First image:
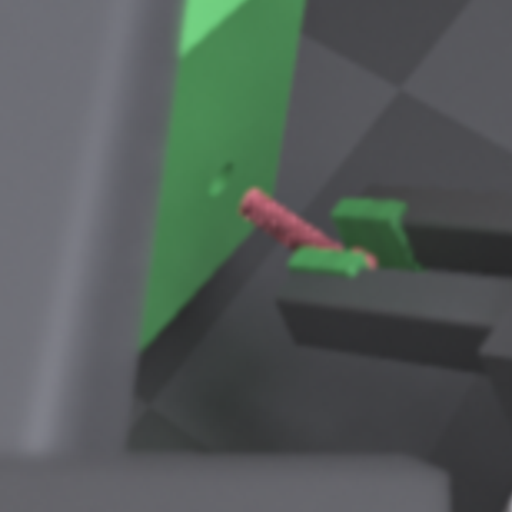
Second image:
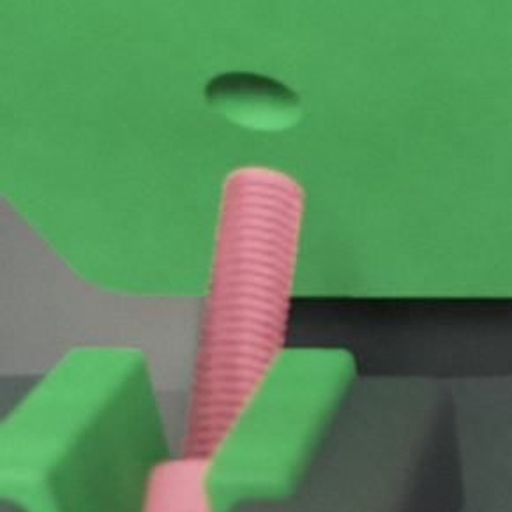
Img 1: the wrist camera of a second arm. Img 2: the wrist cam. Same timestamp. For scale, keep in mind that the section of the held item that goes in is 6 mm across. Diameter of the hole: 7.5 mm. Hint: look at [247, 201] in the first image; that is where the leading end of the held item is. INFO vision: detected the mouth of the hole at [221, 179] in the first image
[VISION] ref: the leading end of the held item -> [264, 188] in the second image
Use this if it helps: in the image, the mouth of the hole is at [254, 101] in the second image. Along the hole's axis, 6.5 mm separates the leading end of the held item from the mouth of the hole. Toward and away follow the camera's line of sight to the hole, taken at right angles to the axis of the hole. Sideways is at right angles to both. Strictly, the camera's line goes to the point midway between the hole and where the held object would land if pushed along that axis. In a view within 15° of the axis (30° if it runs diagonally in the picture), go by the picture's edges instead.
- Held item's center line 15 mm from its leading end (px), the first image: [306, 242]
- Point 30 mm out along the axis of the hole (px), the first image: [340, 262]
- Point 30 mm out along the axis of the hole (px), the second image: [198, 456]
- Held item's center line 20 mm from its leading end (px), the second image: [229, 423]
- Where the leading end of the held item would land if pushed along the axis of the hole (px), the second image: [275, 119]
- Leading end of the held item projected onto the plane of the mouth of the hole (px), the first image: [223, 184]
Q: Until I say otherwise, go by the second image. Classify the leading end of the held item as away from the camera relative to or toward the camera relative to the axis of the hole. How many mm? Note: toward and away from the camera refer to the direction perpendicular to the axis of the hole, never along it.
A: Away, 2 mm
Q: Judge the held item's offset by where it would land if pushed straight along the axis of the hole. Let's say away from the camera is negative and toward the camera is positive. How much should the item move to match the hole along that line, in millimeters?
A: +2 mm
